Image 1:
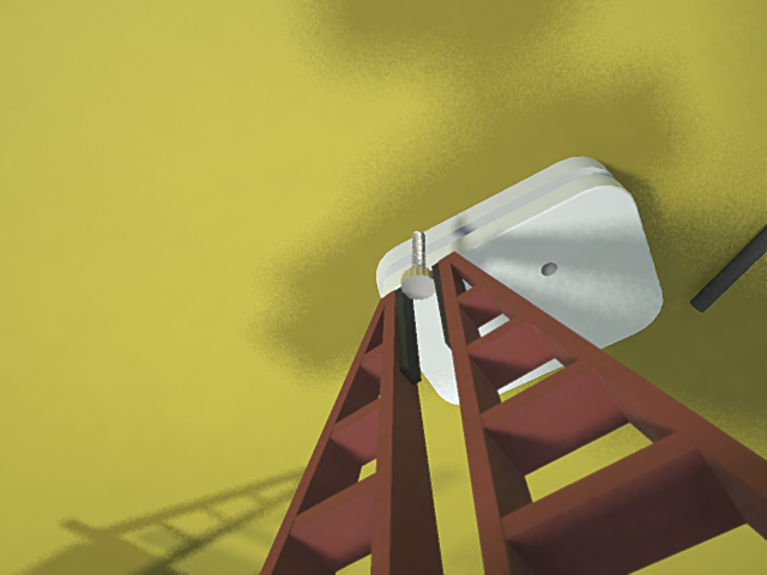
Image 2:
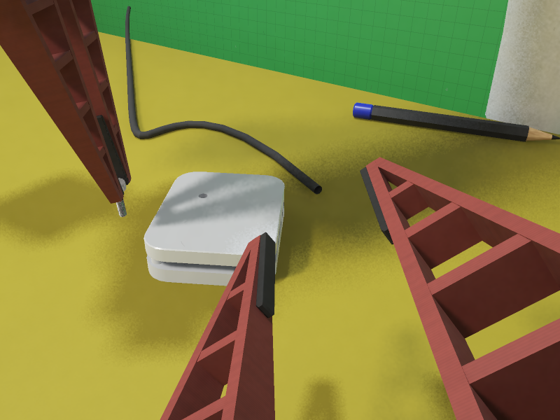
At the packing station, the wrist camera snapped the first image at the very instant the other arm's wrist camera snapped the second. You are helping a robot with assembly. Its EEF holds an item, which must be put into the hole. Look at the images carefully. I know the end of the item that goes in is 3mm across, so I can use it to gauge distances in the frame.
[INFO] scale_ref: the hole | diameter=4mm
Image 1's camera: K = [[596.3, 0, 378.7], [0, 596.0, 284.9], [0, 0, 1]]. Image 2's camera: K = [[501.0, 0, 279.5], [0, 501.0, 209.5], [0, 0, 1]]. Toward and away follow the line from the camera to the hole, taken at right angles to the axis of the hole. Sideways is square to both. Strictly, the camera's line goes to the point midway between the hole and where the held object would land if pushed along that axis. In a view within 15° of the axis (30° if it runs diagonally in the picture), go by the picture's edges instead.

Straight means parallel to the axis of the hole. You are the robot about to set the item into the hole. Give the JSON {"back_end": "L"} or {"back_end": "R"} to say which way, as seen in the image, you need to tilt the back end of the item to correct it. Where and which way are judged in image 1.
{"back_end": "R"}

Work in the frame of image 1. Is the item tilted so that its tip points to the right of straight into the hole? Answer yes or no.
yes

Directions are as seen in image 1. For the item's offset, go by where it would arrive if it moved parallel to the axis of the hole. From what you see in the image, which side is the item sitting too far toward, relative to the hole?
The left

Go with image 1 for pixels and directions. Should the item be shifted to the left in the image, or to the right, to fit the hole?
It should be shifted to the right.

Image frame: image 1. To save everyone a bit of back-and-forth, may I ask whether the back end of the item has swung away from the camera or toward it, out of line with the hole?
Away

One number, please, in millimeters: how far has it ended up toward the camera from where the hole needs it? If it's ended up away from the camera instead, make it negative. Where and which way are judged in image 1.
+26.8 mm

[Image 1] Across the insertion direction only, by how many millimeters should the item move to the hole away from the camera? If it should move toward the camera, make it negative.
+26.8 mm

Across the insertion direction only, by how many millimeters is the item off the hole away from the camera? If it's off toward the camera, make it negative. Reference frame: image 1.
-26.8 mm
